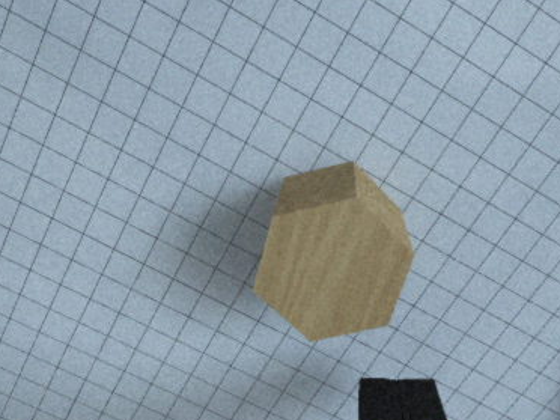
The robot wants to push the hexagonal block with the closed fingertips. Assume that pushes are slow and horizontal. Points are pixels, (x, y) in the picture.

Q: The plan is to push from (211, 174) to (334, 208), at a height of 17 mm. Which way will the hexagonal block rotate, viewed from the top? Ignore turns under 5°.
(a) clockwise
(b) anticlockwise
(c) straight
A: a
